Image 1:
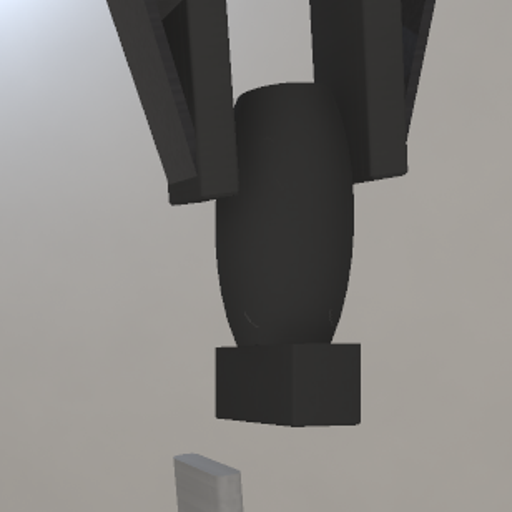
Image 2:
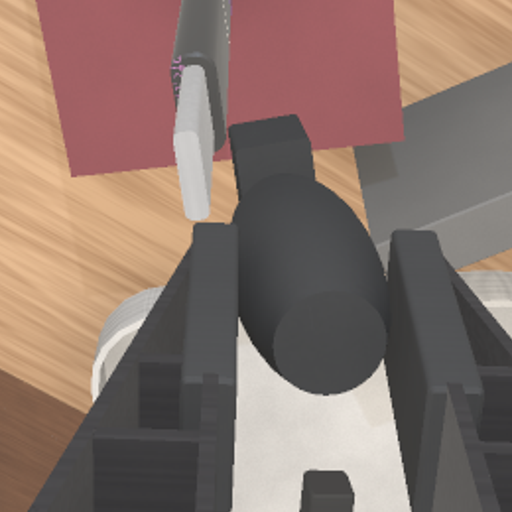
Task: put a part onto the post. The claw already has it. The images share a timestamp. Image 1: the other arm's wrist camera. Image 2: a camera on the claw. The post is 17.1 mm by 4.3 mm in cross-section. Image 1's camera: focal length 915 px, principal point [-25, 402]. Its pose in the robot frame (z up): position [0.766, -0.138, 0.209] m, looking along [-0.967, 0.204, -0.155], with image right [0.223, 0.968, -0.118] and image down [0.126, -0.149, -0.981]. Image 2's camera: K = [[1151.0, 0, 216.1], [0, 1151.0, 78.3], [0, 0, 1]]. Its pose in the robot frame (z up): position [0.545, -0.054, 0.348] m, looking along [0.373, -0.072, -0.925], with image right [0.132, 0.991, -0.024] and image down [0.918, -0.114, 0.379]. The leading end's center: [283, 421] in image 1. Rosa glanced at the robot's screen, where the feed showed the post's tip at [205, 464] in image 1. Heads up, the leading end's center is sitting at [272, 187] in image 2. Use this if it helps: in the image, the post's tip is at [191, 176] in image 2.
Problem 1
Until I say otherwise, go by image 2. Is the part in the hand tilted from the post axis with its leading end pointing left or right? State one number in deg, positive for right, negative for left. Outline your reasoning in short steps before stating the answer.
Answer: Leading end at [272, 187]
50 mm back along its center line: [327, 336]
If it were straight, that would be at [280, 373]
The difference has a component of 44.8 px right
At about 8.01 px/mm, that's 44.8 / 8.01 = 5.6 mm
Its tail end leans asin(5.6 / 50) = 6° that way, so its leading end points left
So: -6
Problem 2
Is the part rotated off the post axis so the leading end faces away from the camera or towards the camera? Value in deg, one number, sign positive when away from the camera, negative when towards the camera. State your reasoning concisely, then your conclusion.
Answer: Leading end at [272, 187]
50 mm back along its center line: [327, 336]
If it were straight, that would be at [280, 373]
The difference has a component of 35.6 px towards the camera
At about 6.68 px/mm, that's 35.6 / 6.68 = 5.3 mm
Its tail end leans asin(5.3 / 50) = 6° that way, so its leading end points away from the camera
So: 6
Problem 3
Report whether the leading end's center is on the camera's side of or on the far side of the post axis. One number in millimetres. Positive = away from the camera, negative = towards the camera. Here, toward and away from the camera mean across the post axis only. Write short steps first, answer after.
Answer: Image 2: leading end at [272, 187], post at [191, 176]
Image 1: leading end at [283, 421], post at [205, 464]
Let g be the gap along the axis, d the offset away from image 2's camera, and s the offset to the right in image 2
s ≈ 13.6 mm
In image 2 it looks 0.6 mm out along the axis: 0.46 g + 0.89 d - 0.07 s = 0.6
In image 1 it looks 6.1 mm out along the axis: 0.97 g - 0.23 d + 0.07 s = 6.1
Solving: g = 5.1 mm, d = -0.9 mm
So: -0.9
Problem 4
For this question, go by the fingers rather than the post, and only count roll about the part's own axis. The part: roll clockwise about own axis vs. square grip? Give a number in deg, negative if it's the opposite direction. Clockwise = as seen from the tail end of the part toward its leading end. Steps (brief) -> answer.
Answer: Across its leading end, its midline runs from [237, 193] to [306, 181]
Square in the fingers, that would run from [237, 187] to [307, 187]
So it's rolled about 10° counterclockwise
So: -10
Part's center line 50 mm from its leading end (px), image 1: [282, 108]
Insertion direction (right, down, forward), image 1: [0.12, 0.98, 0.15]
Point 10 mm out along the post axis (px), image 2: [188, 204]
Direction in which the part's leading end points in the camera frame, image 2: [-0.09, -0.28, 0.96]
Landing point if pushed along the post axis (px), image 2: [271, 173]
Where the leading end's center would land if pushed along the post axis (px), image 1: [285, 451]
